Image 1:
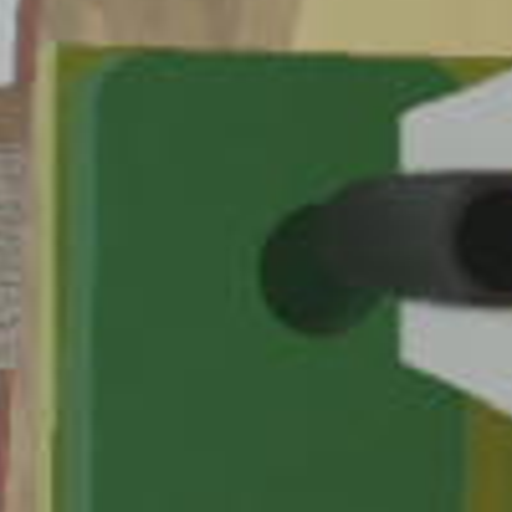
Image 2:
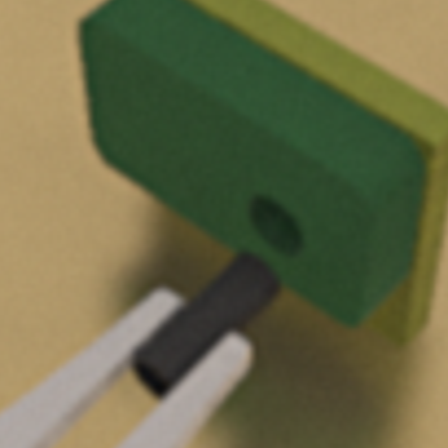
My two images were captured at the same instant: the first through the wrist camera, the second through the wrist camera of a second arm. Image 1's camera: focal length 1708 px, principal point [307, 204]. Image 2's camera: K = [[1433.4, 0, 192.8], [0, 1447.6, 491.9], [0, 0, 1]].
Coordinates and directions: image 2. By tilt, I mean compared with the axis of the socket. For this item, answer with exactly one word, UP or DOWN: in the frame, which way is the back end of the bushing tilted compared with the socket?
DOWN

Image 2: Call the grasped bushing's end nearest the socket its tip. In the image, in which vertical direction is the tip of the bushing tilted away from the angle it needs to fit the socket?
Up

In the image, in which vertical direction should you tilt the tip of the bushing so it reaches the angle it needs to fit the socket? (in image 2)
Down

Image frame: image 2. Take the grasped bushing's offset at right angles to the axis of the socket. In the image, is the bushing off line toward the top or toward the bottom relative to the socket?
Toward the bottom

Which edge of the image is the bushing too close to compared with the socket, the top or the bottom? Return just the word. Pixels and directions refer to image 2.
bottom

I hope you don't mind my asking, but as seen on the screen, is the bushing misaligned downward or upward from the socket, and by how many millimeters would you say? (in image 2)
Downward, 4.4 mm
